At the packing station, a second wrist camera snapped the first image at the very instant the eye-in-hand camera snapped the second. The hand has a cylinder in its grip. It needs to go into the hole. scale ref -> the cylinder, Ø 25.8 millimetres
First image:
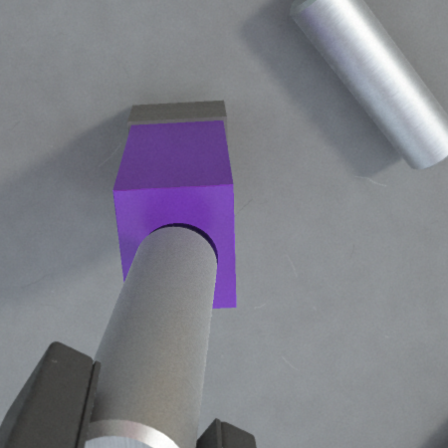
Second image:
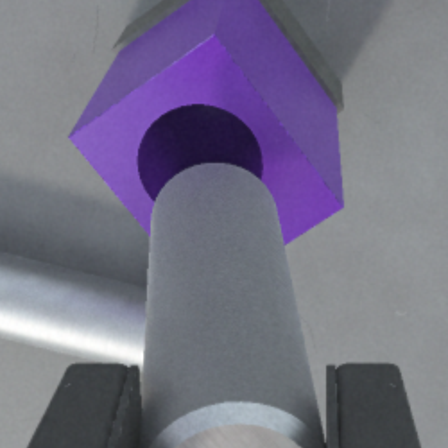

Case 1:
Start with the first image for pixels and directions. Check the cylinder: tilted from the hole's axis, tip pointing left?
No
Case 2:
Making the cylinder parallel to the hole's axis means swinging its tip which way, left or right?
Left
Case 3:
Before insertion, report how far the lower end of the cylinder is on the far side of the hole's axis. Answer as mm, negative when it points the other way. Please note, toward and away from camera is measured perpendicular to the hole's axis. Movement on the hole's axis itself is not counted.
-7.3
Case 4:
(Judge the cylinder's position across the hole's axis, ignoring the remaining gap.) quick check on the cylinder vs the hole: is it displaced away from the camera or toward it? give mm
toward the camera, 7.3 mm
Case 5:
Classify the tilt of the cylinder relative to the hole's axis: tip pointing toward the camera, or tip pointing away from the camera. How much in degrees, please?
Away, 2.9°
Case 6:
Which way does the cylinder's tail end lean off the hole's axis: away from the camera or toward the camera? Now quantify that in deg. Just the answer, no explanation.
Toward, 2.9°
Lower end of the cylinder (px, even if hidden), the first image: (176, 262)
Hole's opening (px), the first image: (178, 258)
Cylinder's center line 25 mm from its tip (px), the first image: (166, 300)
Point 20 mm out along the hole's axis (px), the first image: (177, 289)
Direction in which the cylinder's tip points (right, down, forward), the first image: [0.09, -0.42, 0.90]
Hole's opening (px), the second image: (200, 164)
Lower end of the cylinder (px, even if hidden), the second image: (214, 218)
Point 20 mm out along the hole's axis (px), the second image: (191, 199)
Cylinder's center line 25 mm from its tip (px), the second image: (218, 270)
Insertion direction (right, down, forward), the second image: [0.00, -0.39, 0.92]
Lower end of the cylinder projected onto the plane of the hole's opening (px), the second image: (220, 190)
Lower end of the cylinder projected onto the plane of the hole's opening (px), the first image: (177, 239)
